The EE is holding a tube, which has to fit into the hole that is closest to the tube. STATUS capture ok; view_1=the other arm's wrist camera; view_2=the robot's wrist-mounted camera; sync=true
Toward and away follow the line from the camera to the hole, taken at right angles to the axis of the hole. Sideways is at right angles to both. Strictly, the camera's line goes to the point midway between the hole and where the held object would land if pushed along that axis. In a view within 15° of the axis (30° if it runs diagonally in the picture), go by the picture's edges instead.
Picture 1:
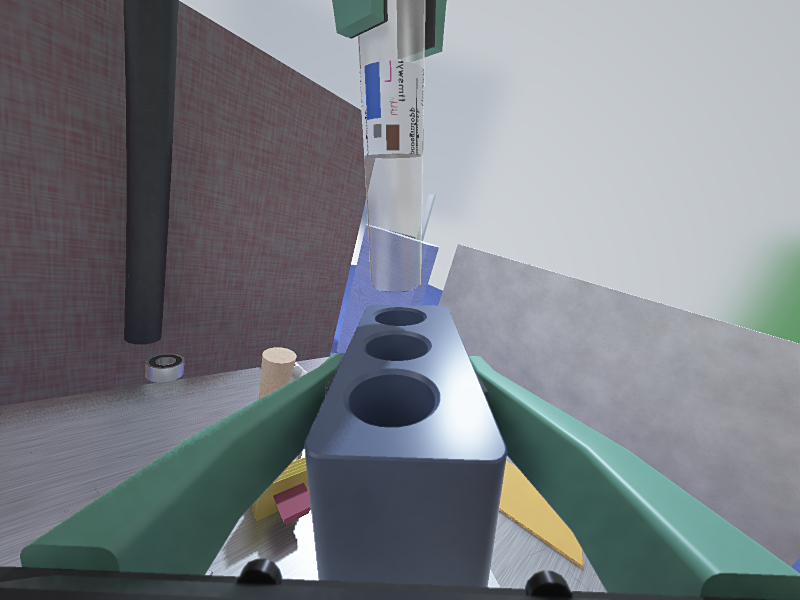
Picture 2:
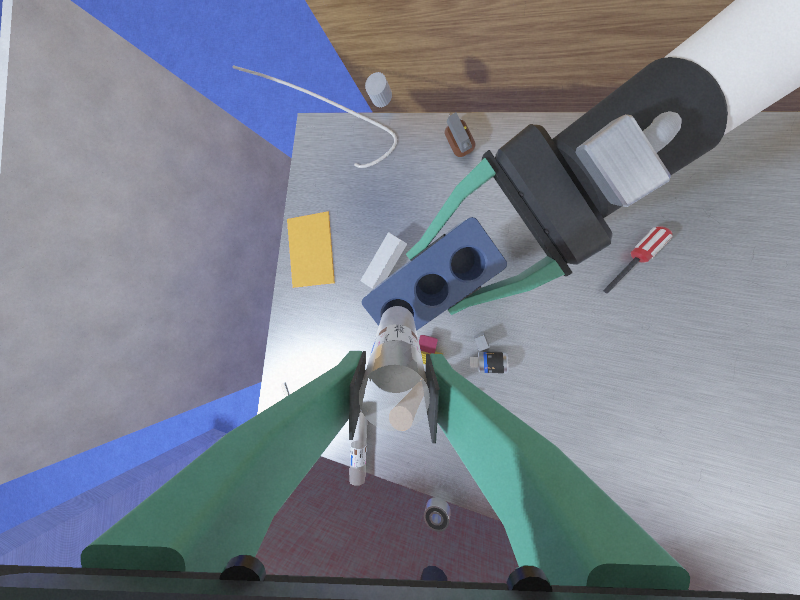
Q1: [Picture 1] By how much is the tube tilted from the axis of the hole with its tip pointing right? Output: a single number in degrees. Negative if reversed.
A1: 1
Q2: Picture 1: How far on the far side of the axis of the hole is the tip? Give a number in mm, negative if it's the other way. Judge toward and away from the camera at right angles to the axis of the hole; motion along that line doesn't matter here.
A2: -0.2
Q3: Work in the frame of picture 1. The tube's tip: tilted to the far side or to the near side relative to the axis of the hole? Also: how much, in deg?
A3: far side, 6°
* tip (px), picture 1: (395, 284)
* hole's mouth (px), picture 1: (399, 315)
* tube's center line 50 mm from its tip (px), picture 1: (394, 188)
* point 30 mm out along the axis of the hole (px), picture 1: (399, 263)
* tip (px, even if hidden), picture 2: (397, 322)
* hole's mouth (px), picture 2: (397, 315)
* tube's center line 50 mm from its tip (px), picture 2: (396, 339)
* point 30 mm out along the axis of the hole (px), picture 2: (394, 324)
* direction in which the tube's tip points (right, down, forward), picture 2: [0.00, -0.15, 0.99]
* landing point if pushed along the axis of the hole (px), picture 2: (399, 316)
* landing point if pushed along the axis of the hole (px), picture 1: (395, 315)
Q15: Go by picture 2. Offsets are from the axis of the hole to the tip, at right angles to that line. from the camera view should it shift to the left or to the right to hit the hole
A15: to the left
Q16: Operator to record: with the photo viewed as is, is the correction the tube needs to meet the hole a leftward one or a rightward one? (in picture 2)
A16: Leftward
